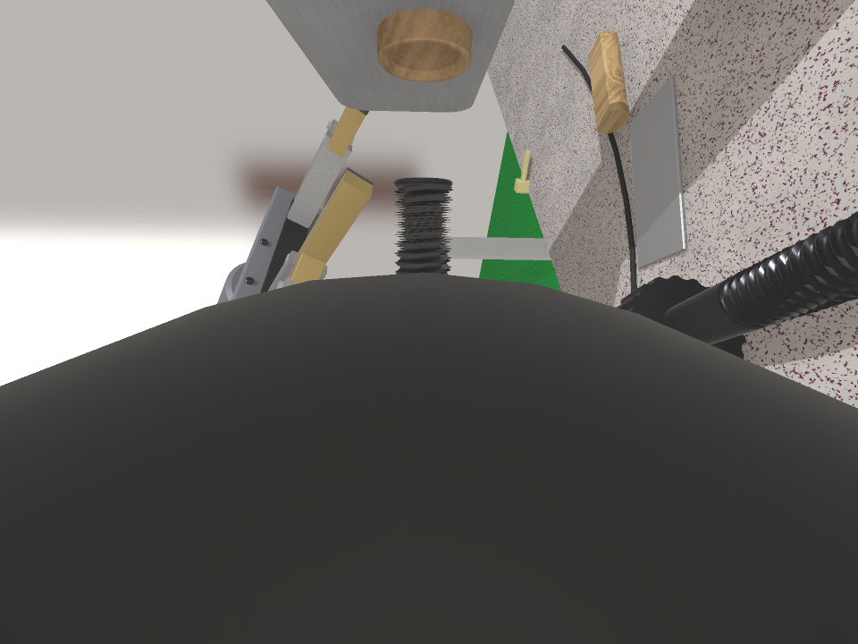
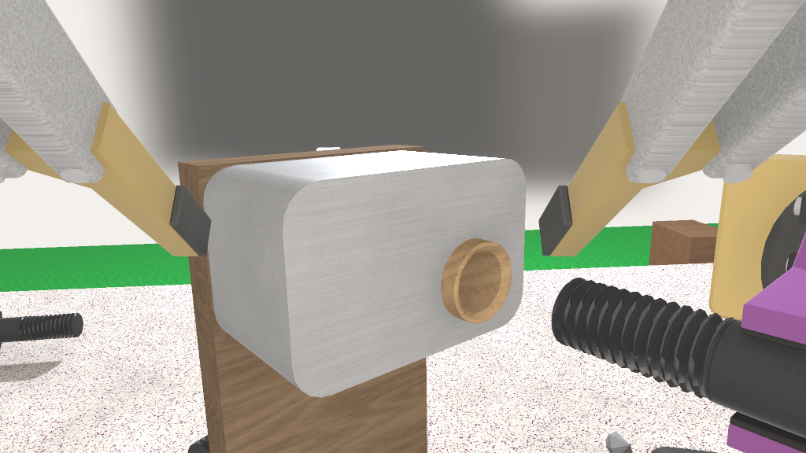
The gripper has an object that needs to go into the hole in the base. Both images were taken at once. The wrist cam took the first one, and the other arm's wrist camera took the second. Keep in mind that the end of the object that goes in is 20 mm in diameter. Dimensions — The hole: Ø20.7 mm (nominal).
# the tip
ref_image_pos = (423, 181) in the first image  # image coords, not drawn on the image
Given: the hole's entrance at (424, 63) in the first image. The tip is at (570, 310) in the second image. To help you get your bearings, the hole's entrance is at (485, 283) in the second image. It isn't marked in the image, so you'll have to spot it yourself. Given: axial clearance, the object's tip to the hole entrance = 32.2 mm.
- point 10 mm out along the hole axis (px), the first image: (424, 102)
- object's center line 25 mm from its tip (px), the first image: (423, 258)
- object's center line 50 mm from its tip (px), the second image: (777, 377)
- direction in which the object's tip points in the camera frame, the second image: [-0.63, -0.17, 0.76]
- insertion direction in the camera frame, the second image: [-0.63, -0.16, 0.76]
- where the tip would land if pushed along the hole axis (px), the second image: (484, 283)
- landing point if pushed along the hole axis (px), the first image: (424, 64)

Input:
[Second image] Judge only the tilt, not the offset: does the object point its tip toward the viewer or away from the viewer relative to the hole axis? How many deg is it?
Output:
0°

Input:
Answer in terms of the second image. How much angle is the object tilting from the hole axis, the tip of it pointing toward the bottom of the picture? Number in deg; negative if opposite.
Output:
-1

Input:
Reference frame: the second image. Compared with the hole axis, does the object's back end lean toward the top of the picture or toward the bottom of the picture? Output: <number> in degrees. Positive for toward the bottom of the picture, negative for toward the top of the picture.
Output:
+1
